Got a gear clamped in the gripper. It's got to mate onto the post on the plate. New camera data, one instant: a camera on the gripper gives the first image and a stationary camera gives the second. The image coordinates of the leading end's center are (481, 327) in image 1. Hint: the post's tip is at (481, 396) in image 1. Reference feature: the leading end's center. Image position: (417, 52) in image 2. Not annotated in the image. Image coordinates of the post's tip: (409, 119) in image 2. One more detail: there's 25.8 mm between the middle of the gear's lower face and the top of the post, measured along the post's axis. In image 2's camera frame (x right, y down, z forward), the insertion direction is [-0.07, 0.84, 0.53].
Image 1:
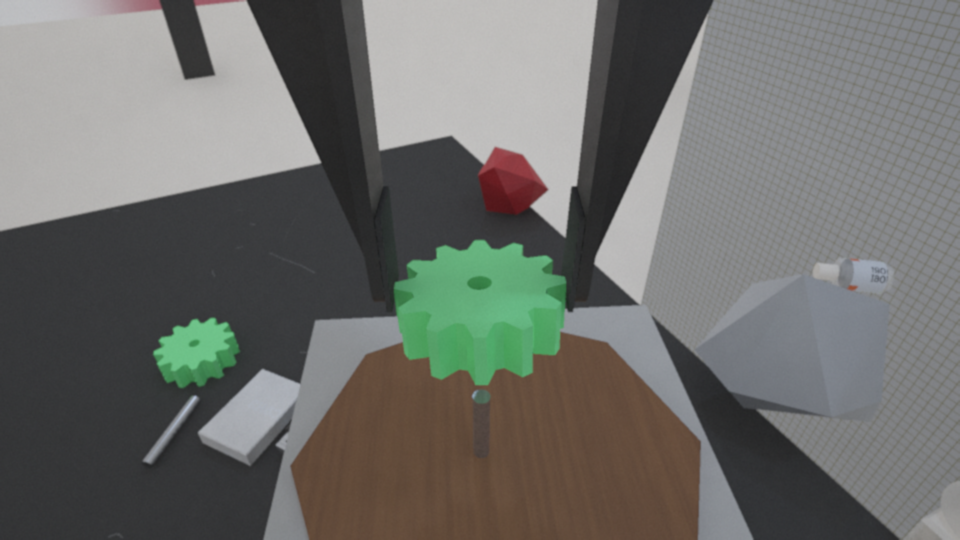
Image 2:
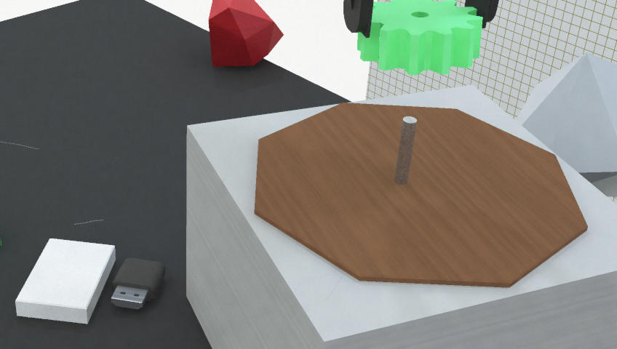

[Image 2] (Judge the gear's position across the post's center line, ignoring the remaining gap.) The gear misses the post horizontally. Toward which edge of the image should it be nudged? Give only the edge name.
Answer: right

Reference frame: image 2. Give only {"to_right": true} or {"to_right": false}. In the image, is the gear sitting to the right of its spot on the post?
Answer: {"to_right": false}
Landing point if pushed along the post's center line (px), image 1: (481, 393)
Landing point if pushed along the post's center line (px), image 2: (408, 118)

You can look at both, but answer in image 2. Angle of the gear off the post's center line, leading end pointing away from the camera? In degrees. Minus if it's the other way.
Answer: -4

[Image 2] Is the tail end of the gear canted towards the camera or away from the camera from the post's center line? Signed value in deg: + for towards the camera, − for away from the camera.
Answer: -4

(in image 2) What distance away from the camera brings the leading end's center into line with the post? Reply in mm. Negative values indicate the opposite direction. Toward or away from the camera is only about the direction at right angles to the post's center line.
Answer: -1.1

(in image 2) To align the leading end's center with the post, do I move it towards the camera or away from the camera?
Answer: Towards
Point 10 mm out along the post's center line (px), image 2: (413, 95)
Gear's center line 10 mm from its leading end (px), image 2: (419, 25)
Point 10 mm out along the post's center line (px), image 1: (481, 372)
